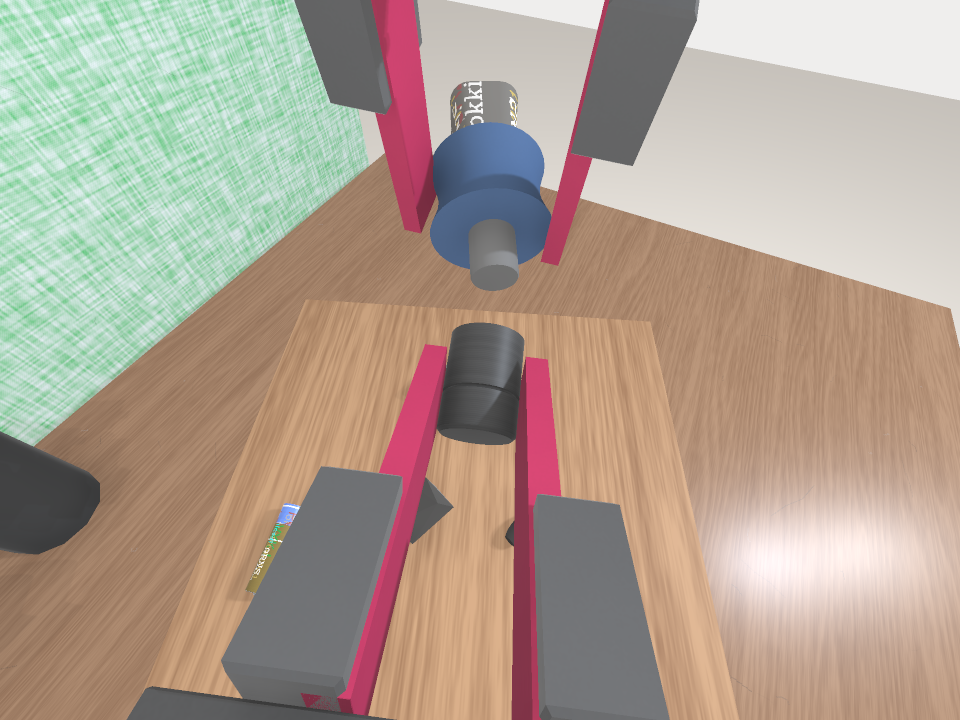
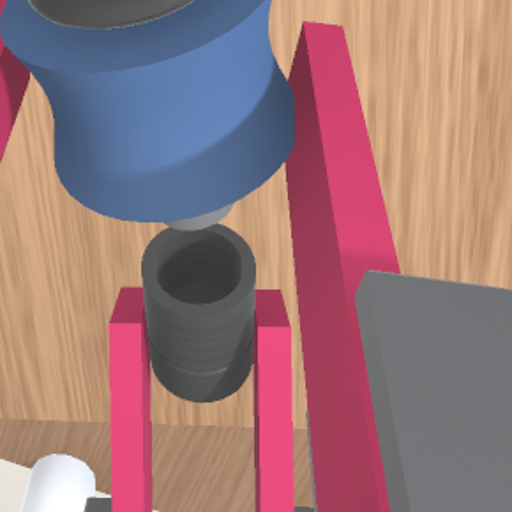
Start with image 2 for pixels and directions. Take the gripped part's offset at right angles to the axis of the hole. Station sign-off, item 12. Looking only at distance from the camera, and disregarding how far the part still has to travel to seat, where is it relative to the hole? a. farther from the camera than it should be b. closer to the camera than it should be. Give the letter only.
b

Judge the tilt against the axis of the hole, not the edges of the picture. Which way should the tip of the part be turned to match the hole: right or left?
Left

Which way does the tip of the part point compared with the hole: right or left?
Right

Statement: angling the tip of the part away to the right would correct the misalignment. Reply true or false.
false
